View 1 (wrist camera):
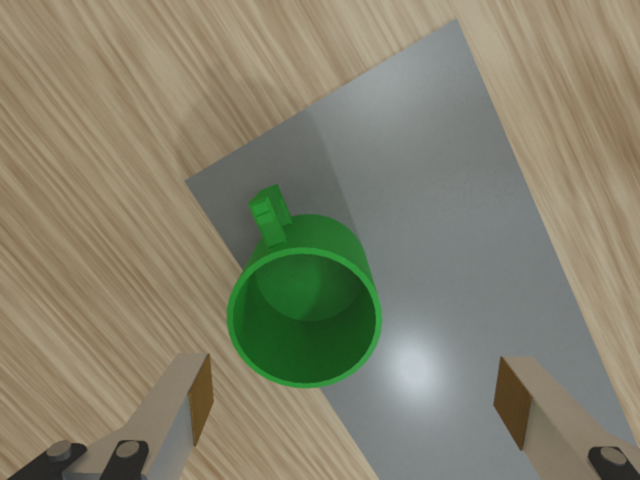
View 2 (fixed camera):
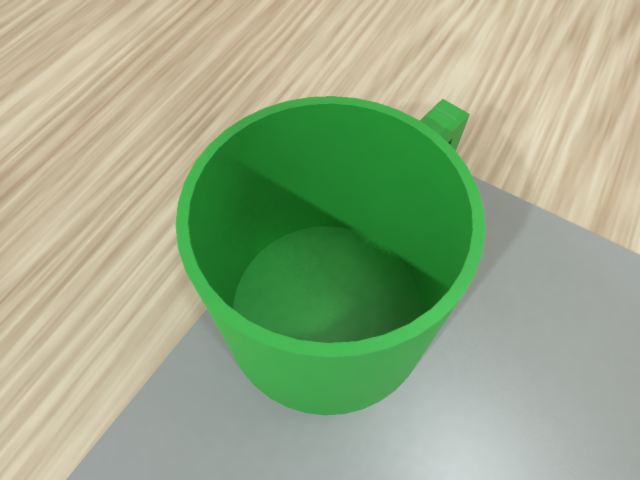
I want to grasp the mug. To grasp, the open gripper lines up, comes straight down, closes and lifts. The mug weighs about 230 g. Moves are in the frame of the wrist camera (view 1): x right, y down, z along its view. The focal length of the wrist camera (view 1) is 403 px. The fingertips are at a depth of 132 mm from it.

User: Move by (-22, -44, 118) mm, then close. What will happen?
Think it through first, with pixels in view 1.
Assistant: Open fingertips: (226, 242) and (376, 244)
Their height above the table: 47 mm
Way in: clear.
The fingers overlap it by 35 mm from their tips.
Width at the pads: 66 mm
Once gripped, the pads press on it head-on.
Weight: about 230 g
Center of mass: (304, 280), 31 mm horizontally from the middle of where it's gripped
The pads can hold that.
Answer: It's held firmly, and lifts cleanly.

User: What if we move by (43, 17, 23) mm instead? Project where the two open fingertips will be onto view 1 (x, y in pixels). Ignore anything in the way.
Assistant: (338, 401) and (581, 403)

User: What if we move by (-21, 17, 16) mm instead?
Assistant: (167, 408) and (419, 411)

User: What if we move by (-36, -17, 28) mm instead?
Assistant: (139, 312) and (373, 314)

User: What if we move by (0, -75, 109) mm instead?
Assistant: (260, 190) and (416, 191)
